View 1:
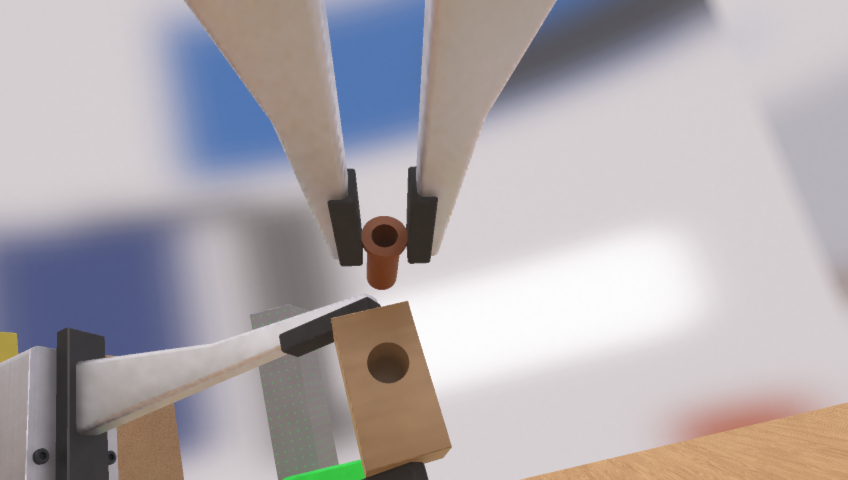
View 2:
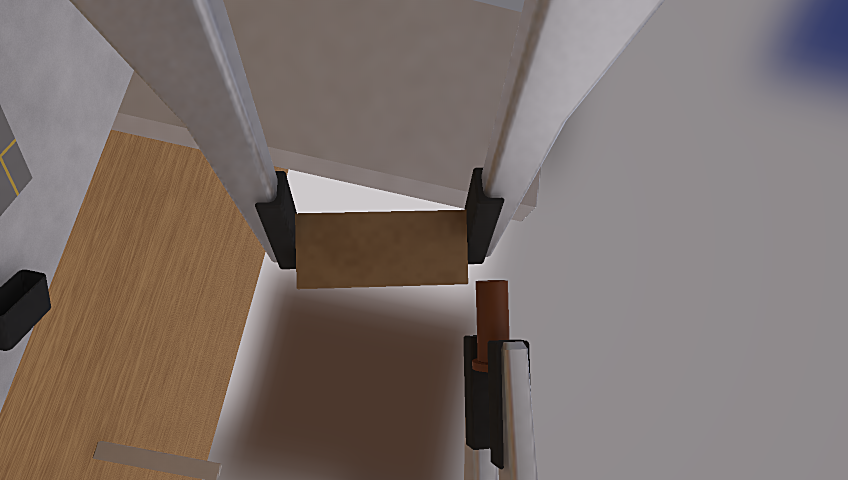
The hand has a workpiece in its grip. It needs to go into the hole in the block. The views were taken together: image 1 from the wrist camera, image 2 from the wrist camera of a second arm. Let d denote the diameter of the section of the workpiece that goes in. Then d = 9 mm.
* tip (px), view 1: (381, 276)
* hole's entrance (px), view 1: (388, 362)
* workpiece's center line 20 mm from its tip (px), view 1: (384, 243)
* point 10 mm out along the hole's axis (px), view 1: (389, 350)
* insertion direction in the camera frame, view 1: [-0.08, 0.49, 0.87]
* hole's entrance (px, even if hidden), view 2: (400, 283)
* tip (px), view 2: (491, 280)
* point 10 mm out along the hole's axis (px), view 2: (401, 321)
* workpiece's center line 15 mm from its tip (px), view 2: (493, 334)
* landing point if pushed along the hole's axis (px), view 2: (491, 280)
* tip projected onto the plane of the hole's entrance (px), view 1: (381, 276)
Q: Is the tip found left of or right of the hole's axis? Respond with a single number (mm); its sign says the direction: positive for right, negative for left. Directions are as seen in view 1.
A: -4
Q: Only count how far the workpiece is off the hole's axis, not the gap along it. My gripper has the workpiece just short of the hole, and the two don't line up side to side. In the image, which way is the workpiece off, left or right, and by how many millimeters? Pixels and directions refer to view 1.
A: Left, 4 mm
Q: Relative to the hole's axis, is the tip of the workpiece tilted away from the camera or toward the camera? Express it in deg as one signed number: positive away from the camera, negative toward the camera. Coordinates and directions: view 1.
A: 0
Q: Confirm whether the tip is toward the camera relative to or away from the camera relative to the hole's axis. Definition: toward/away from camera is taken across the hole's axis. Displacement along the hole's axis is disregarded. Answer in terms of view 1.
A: away
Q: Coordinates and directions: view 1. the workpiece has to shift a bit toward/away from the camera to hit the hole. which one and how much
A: toward, 26 mm
